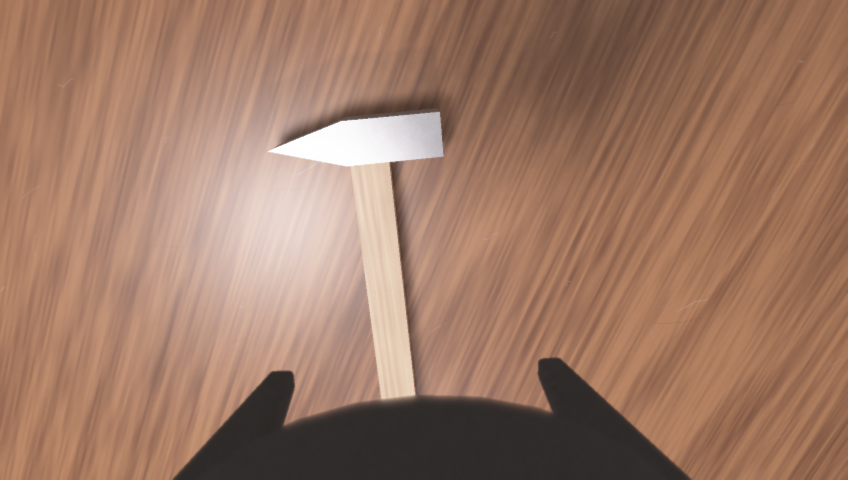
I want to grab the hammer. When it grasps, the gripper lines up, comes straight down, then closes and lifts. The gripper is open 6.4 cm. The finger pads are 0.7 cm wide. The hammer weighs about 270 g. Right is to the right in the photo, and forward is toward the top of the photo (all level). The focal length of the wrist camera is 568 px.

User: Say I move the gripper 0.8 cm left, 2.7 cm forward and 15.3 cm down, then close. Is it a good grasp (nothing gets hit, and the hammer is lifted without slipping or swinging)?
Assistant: Yes

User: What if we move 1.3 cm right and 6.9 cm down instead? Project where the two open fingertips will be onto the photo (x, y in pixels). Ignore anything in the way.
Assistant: (361, 281) and (530, 274)

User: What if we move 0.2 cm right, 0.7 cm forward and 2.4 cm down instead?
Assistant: (314, 316) and (527, 307)
